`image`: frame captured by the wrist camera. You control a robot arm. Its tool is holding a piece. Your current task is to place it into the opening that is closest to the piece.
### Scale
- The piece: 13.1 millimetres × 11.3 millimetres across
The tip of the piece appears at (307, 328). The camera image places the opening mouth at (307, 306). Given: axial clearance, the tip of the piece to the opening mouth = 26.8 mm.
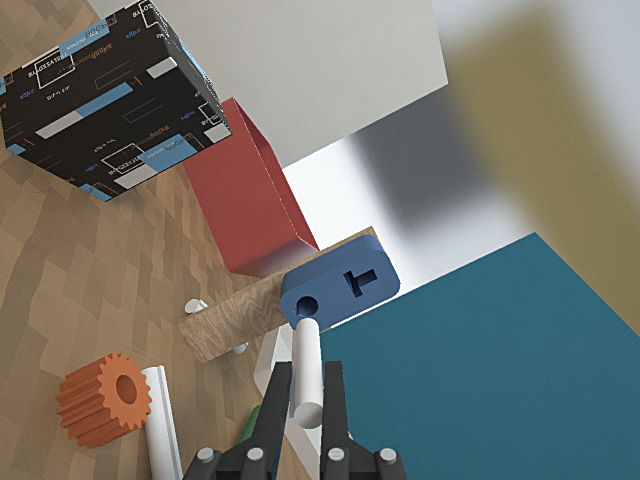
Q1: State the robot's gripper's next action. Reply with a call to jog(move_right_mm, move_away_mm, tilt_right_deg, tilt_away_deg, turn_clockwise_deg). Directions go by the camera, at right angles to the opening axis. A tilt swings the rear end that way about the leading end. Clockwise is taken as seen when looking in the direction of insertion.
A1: jog(0.0, -0.2, 0, 0, -6)
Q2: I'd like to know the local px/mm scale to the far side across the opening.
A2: 1.6
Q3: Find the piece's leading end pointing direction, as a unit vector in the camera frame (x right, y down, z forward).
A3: [-0.03, -0.26, 0.96]
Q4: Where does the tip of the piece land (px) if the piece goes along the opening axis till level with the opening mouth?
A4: (307, 306)
